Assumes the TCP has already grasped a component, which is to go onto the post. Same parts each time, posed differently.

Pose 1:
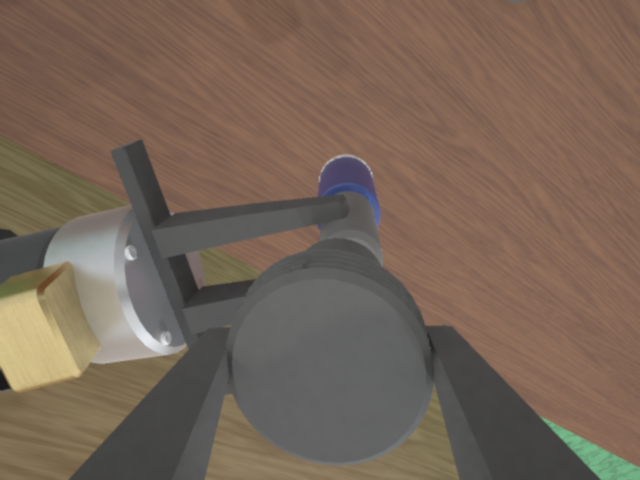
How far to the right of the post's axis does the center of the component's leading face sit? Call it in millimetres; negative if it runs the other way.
-3.7
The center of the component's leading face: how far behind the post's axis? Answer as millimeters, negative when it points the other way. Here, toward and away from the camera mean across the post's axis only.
-4.7
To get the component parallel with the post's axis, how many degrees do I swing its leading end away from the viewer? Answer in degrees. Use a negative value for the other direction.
0
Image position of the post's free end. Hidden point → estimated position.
[350, 263]
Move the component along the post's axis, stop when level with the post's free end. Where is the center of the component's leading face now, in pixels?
[338, 249]

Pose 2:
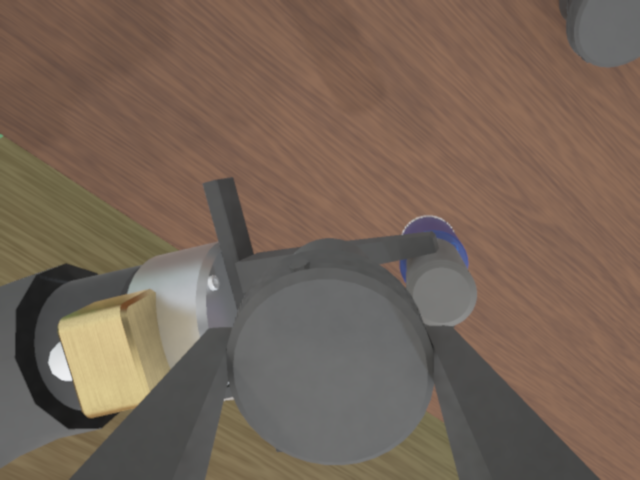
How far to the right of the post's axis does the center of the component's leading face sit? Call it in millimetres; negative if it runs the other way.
-30.8
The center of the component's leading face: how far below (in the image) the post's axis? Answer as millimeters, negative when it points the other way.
-7.0
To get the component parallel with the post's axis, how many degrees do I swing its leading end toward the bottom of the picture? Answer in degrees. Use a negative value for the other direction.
11
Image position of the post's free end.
[441, 295]
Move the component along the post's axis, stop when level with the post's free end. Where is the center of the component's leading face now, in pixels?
[337, 268]

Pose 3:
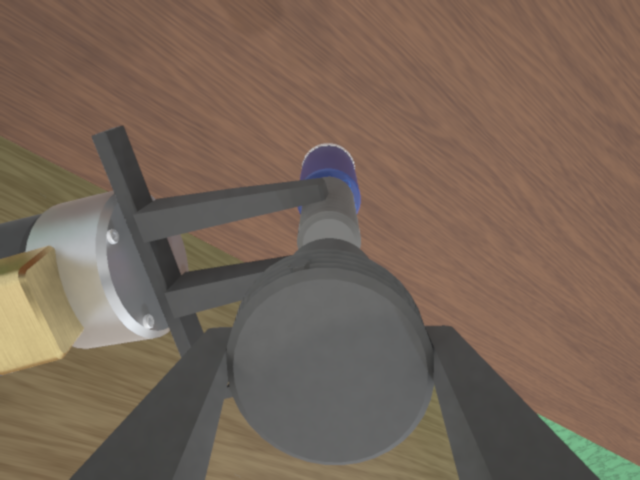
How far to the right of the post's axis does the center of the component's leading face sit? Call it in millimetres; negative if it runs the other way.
0.0
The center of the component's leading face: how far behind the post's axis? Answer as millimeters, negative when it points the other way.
0.0
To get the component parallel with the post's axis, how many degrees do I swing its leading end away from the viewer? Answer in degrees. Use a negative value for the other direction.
0
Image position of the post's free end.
[329, 243]
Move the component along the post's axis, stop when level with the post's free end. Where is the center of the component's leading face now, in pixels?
[329, 243]
